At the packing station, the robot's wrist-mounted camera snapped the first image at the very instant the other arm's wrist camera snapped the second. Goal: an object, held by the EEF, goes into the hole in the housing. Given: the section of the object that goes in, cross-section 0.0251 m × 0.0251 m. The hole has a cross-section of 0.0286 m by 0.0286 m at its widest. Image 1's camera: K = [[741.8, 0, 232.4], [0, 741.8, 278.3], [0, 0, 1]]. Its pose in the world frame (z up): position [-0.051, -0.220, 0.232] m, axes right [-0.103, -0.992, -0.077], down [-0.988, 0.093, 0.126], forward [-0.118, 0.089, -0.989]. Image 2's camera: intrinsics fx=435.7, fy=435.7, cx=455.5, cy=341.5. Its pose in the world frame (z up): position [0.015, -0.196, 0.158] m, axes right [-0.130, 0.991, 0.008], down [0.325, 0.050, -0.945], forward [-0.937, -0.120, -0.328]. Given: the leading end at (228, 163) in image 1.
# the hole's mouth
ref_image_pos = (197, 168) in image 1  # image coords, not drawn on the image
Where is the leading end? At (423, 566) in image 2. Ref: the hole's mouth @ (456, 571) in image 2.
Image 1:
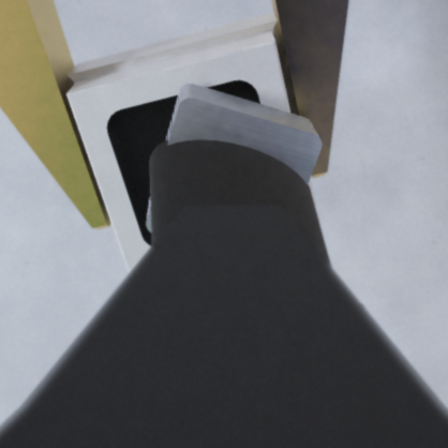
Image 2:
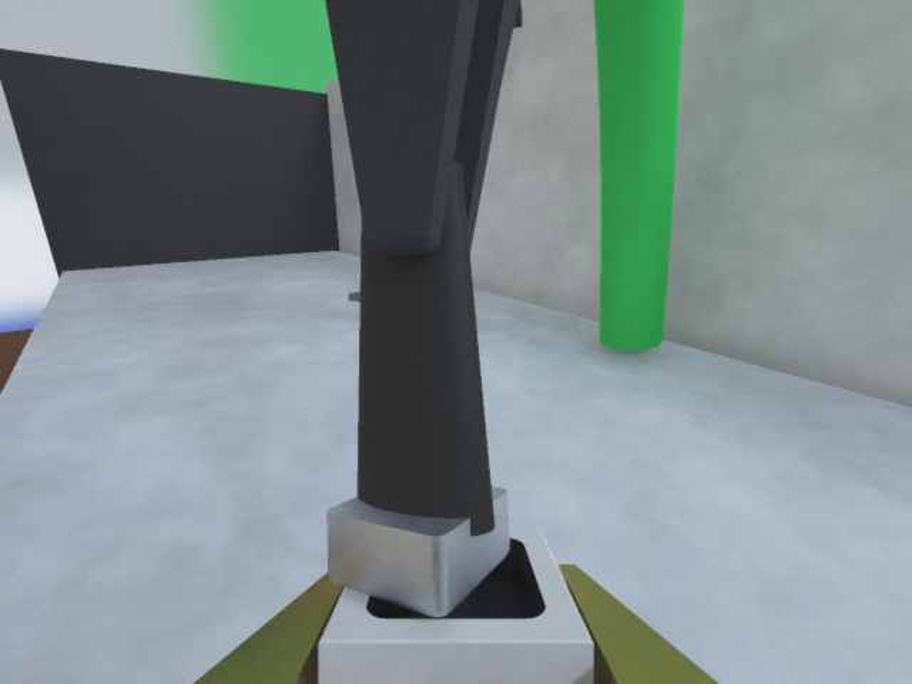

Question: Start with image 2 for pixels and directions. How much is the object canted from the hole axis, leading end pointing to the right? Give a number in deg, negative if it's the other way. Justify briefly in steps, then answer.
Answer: Leading end at (423, 566)
50 mm back along its center line: (413, 296)
If it were straight, that would be at (423, 296)
The difference has a component of 10.1 px to the left
At about 5.36 px/mm, that's 10.1 / 5.36 = 1.9 mm
Its rear end leans asin(1.9 / 50) = 2° that way, so its leading end points to the right
Answer: +2
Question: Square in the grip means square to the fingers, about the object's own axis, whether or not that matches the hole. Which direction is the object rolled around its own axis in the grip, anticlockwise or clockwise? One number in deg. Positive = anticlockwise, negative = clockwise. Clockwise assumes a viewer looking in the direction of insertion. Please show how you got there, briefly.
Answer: Across its leading end, its midline runs from (374, 553) to (480, 582)
Square in the fingers, that would run from (364, 561) to (486, 572)
So it's rolled about 17° clockwise
Answer: -17
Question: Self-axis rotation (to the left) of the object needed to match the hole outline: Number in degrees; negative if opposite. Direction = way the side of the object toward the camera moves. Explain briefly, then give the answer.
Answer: Across its leading end, its midline runs from (374, 553) to (480, 582)
Matched to the hole, that would run from (358, 569) to (487, 564)
So it's rolled about 31° to the left
Answer: -31
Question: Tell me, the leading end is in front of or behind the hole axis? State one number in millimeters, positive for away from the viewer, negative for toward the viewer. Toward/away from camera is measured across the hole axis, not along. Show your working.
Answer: Image 2: leading end at (423, 566), hole at (456, 571)
Image 1: leading end at (228, 163), hole at (197, 168)
Let g be the gap along the axis, d the offset away from image 2's camera, and s the offset to the right in image 2
s ≈ -6.0 mm
In image 2 it looks 0.7 mm out along the axis: 0.89 g + 0.45 d + 0.02 s = 0.7
In image 1 it looks -1.5 mm out along the axis: 0.32 g + 0.88 d + 0.36 s = -1.5
Solving: g = 0.7 mm, d = 0.5 mm
Answer: +0.5
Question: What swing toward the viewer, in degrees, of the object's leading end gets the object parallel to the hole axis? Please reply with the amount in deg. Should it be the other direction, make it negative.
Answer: -1
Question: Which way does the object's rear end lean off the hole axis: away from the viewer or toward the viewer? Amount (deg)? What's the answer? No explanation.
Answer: Away, 1°
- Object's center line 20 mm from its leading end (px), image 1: (234, 201)
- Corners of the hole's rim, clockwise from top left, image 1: (101, 114), (254, 75), (287, 219), (147, 252)
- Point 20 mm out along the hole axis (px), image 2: (456, 461)
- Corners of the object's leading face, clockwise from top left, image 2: (328, 581), (410, 531), (509, 553), (442, 620)
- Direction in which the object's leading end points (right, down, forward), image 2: [0.04, 1.00, -0.03]
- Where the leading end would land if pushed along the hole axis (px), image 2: (423, 570)
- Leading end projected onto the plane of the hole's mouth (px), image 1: (228, 162)
